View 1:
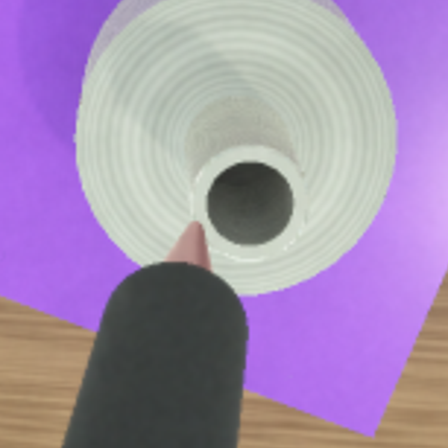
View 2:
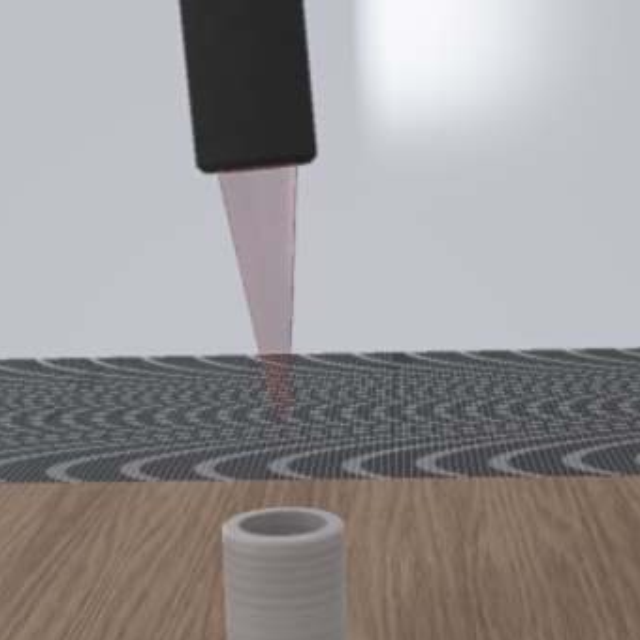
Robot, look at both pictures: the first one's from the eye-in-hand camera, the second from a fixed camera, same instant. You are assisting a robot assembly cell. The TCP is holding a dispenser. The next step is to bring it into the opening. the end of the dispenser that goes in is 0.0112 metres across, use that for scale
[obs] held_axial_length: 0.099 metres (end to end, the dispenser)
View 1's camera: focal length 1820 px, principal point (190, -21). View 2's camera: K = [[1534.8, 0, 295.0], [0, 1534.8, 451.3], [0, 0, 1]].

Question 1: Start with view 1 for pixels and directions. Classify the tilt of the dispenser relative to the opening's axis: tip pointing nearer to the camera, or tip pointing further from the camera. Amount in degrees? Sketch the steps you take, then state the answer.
Tip at (195, 228)
50 mm back along its center line: (163, 385)
If it were straight, that would be at (208, 358)
The difference has a component of 21.7 px further from the camera
At about 9.07 px/mm, that's 21.7 / 9.07 = 2.4 mm
Its back end leans asin(2.4 / 50) = 3° that way, so its tip points nearer to the camera
Answer: 3 degrees nearer
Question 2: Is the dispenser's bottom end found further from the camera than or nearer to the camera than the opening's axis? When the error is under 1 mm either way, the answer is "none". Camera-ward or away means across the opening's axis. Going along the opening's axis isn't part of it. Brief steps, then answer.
View 1: tip at (195, 228), opening at (250, 203)
View 2: tip at (281, 413), opening at (282, 523)
Let g be the gap along the axis, d the offset away from view 1's camera, and s the offset to the right in view 1
s ≈ -7.9 mm
In view 1 it looks 1.7 mm out along the axis: 0.26 g + 0.96 d + 0.06 s = 1.7
In view 2 it looks 15.4 mm out along the axis: 0.96 g - 0.04 d - 0.28 s = 15.4
Solving: g = 13.7 mm, d = -1.4 mm
Answer: nearer
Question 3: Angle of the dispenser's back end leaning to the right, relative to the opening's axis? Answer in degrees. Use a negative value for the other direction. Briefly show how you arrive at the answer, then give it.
Tip at (195, 228)
50 mm back along its center line: (163, 385)
If it were straight, that would be at (208, 358)
The difference has a component of 48.6 px to the left
At about 9.5 px/mm, that's 48.6 / 9.5 = 5.1 mm
Its back end leans asin(5.1 / 50) = 6° that way, so its tip points to the right
Answer: -6
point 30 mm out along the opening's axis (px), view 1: (263, 266)
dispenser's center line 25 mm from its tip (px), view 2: (263, 234)
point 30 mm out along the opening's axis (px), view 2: (275, 306)
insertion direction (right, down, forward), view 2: [0.03, 0.97, 0.24]
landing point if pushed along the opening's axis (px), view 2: (284, 507)
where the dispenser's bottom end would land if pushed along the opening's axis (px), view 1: (192, 202)
